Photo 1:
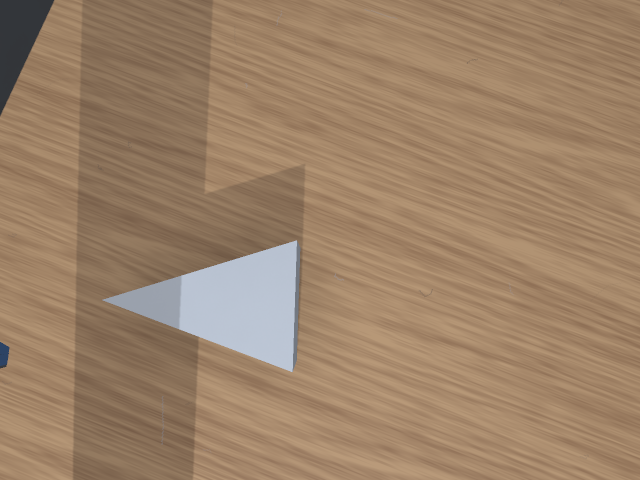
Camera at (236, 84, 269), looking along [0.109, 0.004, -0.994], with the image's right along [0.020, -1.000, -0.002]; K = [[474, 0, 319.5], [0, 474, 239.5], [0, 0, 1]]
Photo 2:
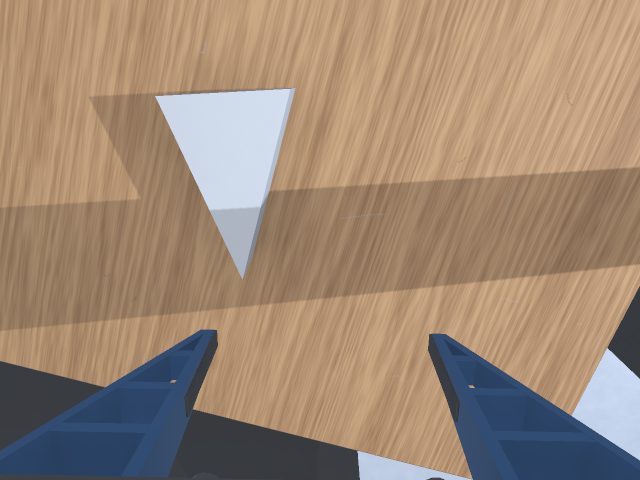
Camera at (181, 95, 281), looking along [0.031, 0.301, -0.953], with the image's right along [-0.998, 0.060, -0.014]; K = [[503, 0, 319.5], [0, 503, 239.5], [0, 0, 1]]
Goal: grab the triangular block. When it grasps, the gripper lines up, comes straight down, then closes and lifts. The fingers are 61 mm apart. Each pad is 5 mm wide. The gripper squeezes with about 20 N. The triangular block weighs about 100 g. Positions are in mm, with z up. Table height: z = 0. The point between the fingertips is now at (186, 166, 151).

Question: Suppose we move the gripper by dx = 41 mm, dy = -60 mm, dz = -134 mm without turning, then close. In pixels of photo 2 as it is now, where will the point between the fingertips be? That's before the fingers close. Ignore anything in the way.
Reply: (237, 109)

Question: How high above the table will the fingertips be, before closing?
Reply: 17 mm

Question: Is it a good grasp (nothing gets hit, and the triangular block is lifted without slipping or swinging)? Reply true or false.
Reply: false

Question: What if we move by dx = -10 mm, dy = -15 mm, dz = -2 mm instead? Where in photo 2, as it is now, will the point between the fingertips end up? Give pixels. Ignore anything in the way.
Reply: (354, 285)
